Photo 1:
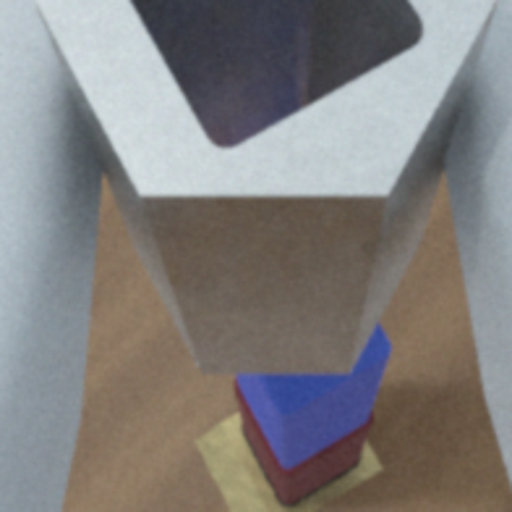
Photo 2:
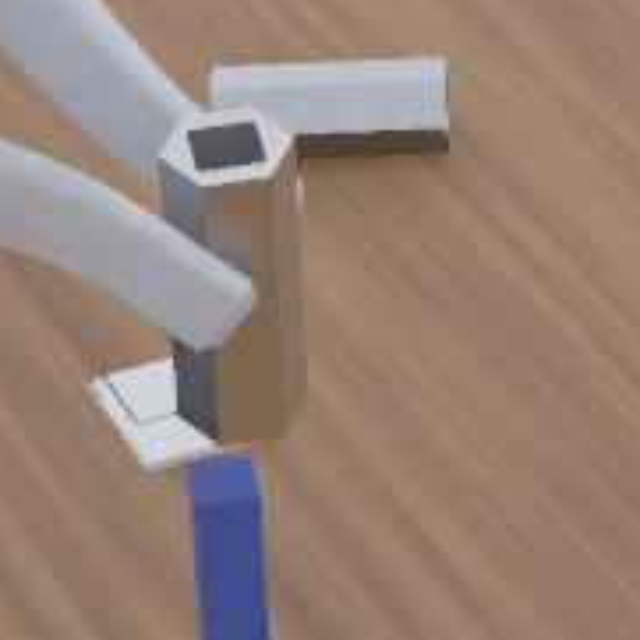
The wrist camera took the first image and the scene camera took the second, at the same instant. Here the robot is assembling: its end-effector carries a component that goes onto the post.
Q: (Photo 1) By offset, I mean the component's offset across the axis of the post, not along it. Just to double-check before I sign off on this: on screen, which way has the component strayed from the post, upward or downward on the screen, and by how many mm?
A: Upward, 3 mm
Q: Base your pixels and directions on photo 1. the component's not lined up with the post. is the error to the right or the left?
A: to the left
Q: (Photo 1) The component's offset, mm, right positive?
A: -2 mm
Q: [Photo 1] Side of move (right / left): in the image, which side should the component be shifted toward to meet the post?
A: Right
